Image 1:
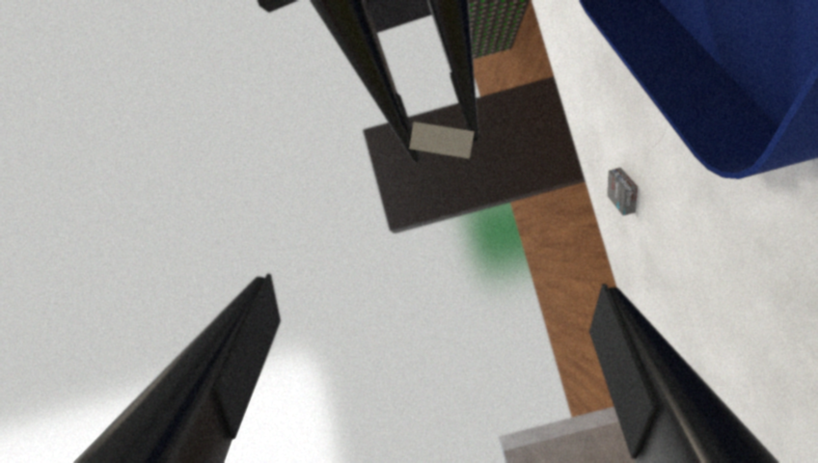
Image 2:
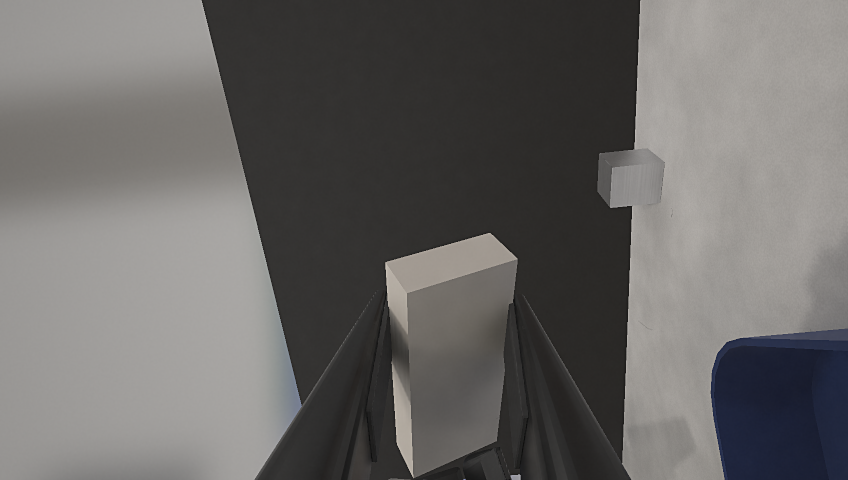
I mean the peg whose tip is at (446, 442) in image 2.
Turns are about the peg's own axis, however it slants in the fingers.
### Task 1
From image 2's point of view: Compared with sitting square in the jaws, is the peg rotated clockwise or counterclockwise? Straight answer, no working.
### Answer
Counterclockwise
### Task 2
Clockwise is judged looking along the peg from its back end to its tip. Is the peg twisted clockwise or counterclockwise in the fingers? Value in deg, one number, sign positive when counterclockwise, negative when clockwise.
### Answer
29
